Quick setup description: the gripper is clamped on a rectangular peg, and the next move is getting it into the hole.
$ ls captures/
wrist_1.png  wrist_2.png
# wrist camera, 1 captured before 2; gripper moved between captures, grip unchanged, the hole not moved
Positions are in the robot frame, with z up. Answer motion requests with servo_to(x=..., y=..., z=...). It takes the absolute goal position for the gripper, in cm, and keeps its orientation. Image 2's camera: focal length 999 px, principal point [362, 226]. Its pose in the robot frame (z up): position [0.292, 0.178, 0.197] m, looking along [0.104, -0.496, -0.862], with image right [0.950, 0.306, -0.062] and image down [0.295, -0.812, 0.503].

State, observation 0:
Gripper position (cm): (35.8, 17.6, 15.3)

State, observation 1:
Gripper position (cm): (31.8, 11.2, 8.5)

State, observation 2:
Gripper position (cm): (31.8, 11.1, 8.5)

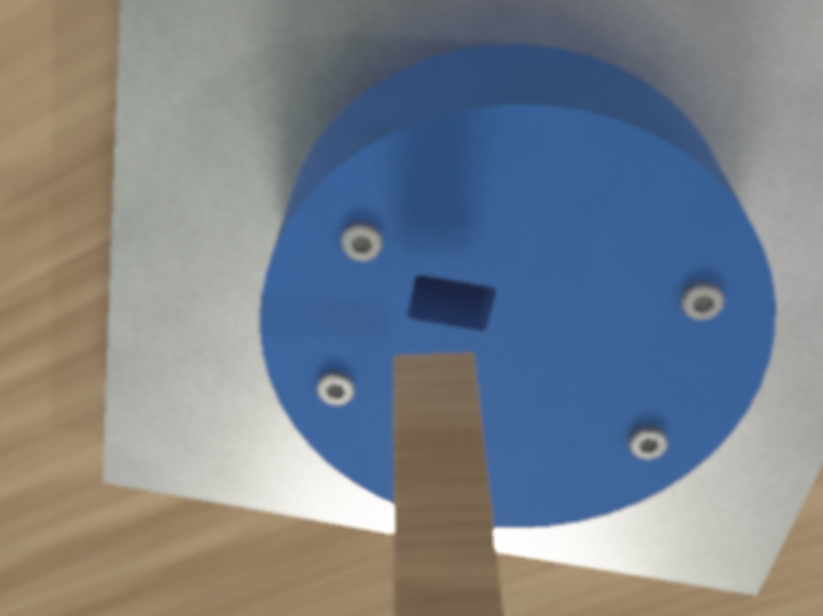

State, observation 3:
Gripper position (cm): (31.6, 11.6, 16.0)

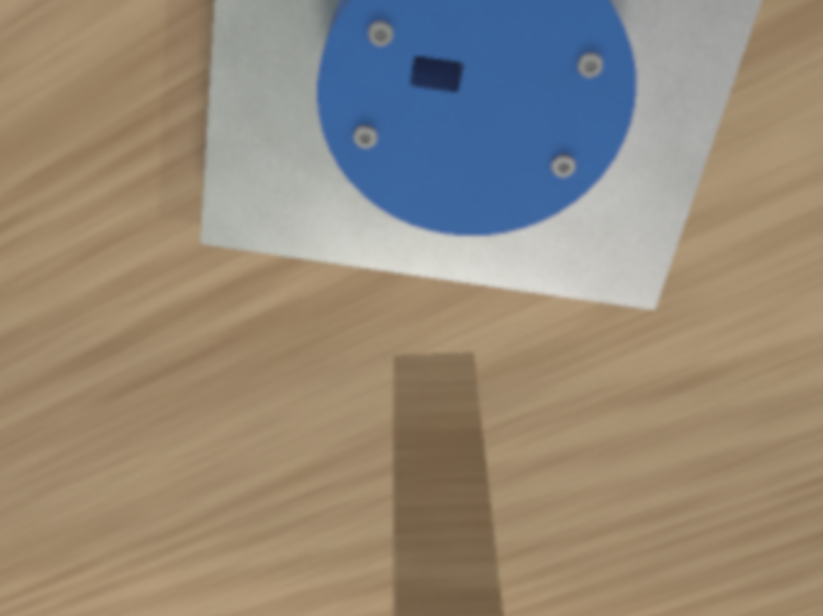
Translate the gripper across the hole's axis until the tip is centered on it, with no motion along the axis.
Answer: servo_to(x=31.7, y=11.5, z=16.0)

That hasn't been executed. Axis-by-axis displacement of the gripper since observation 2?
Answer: (-0.2, 0.5, 7.5)

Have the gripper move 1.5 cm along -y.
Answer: servo_to(x=31.6, y=10.1, z=16.0)
